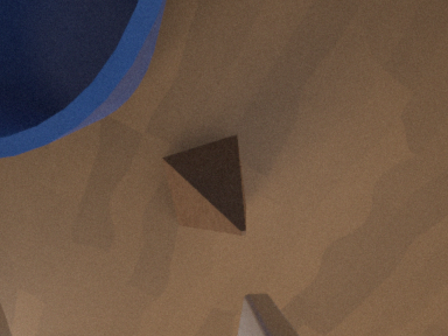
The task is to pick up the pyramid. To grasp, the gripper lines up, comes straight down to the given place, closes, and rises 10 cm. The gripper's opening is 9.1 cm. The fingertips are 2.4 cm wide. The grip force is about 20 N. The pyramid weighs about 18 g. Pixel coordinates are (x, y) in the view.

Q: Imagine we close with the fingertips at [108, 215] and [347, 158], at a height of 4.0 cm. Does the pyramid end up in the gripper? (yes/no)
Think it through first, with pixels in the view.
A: Way in: clear.
The fingers overlap it by 2.5 cm from their tips.
Width at the pads: 1.5 cm
Once gripped, the pads press on it about 15° from head-on.
Weight: about 18 g
Center of mass: [212, 192], 0.2 cm horizontally from the middle of where it's gripped
The pads can hold that.
Answer: yes
